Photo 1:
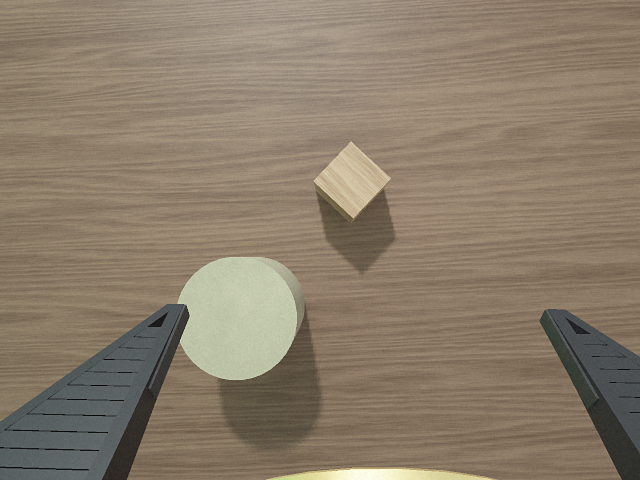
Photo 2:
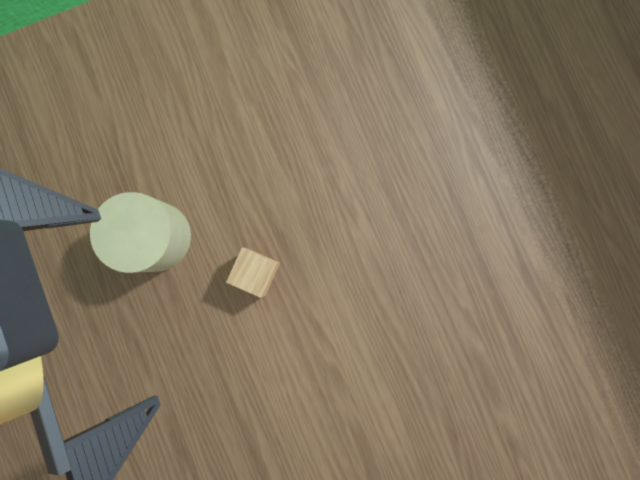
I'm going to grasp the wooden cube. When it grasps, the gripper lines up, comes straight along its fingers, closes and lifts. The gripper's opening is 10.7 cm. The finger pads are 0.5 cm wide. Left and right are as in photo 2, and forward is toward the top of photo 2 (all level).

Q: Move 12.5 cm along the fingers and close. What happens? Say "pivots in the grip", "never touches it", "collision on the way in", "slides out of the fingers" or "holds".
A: slides out of the fingers
